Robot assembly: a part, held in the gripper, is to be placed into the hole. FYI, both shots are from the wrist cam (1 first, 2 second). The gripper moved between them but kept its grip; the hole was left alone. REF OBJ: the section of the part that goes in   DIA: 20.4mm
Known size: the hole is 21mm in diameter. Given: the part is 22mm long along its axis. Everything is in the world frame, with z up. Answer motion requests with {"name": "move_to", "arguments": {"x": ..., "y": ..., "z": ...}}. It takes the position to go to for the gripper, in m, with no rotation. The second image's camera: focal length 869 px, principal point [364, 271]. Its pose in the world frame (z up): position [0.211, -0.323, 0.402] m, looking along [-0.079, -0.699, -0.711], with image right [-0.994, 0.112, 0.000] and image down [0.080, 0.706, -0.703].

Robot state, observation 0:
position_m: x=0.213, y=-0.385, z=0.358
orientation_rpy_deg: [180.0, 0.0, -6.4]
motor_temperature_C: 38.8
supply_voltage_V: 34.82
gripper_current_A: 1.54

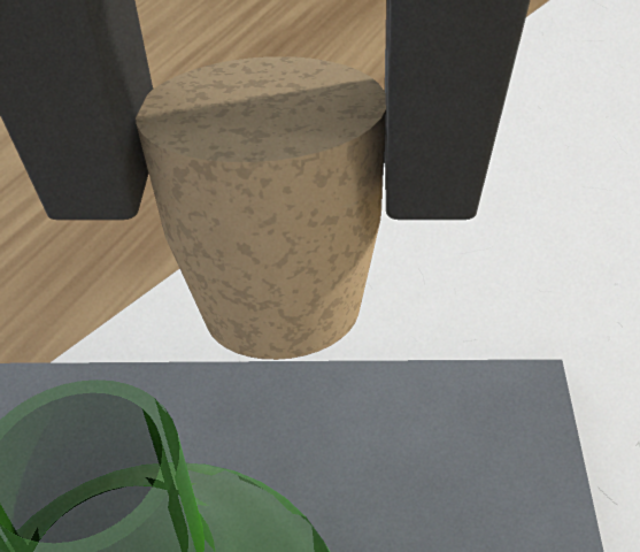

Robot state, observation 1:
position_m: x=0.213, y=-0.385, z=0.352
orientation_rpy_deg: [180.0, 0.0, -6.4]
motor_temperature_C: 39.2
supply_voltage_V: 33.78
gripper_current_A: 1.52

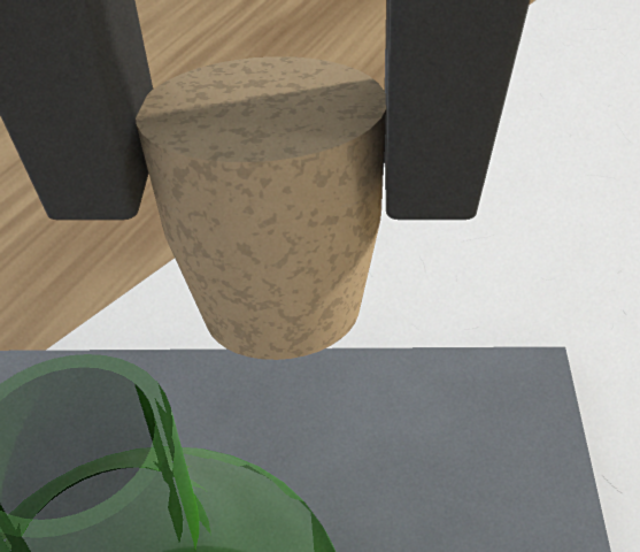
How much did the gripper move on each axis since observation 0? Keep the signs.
x=0.000, y=0.000, z=-0.006
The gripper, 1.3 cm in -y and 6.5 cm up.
{"name": "move_to", "arguments": {"x": 0.213, "y": -0.398, "z": 0.417}}
